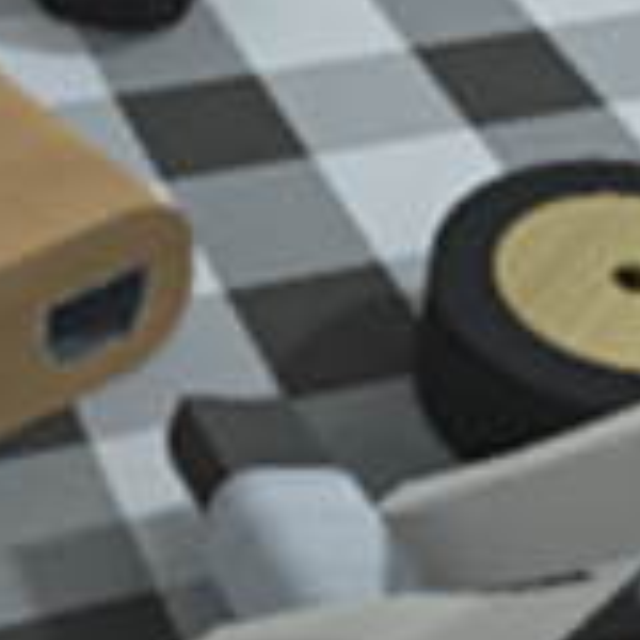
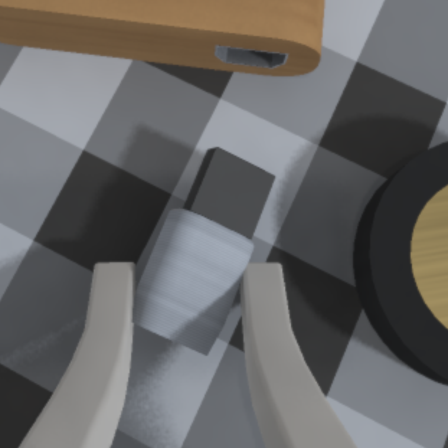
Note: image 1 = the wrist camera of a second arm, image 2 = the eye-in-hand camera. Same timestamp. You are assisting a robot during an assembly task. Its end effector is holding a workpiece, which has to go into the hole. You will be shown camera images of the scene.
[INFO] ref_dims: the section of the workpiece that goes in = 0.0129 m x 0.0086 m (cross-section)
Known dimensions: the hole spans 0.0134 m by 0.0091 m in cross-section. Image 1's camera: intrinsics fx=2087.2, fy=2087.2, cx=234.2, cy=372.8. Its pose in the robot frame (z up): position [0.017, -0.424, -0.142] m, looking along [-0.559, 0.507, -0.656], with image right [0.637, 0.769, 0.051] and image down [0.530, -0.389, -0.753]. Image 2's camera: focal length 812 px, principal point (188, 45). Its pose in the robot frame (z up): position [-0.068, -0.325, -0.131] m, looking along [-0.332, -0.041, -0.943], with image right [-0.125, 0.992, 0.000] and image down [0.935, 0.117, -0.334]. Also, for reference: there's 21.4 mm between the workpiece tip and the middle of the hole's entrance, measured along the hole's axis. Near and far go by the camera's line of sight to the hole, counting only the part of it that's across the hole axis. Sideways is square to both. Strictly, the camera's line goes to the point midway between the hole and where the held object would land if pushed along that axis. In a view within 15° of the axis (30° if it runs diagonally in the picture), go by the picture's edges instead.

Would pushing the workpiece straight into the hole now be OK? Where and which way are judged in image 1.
No. Tilt the workpiece's back end 12.4° toward the top of the picture and 9.6° to the far side, pivoting on its tip. Roll it 19.6° counterclockwise, as seen from its back end. Then guide it straight in.
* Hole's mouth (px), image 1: (95, 318)
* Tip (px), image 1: (220, 428)
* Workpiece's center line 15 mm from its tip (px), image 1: (282, 525)
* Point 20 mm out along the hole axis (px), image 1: (212, 419)
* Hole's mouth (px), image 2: (250, 57)
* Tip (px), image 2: (238, 162)
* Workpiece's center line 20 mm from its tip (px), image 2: (198, 261)
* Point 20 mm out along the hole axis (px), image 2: (240, 155)
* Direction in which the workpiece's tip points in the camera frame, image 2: [0.39, -0.87, 0.31]
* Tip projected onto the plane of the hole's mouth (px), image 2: (249, 57)
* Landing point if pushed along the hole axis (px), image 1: (94, 319)

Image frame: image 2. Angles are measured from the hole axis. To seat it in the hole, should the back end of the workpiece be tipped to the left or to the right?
right
